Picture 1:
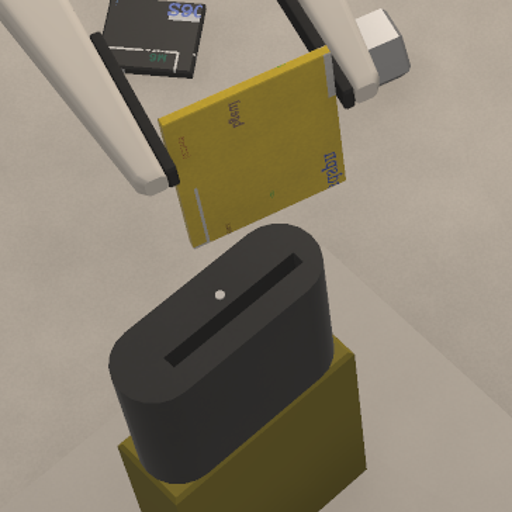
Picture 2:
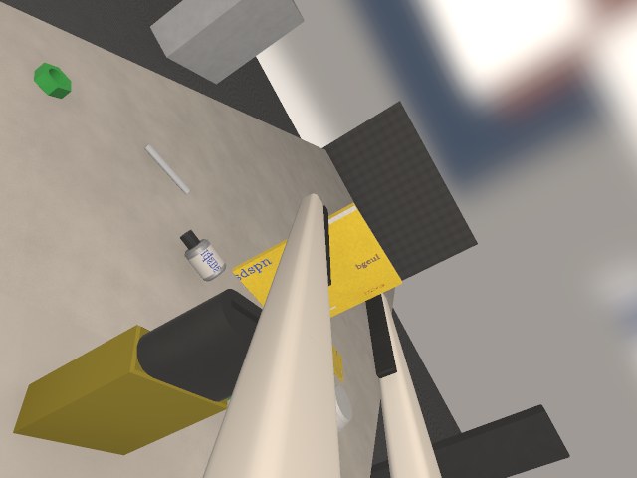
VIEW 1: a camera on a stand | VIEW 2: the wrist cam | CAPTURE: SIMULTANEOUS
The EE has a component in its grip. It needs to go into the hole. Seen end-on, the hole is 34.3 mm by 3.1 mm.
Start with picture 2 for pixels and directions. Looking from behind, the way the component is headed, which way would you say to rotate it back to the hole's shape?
Counterclockwise.

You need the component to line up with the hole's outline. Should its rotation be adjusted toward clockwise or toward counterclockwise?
It should be adjusted toward counterclockwise.

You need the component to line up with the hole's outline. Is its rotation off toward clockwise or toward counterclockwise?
It's off toward clockwise.

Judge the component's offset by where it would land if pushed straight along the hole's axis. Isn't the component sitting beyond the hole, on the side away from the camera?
No

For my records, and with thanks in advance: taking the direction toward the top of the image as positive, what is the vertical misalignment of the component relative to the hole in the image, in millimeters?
+5.3 mm

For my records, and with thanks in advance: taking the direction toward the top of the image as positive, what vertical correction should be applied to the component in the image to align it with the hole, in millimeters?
-5.3 mm
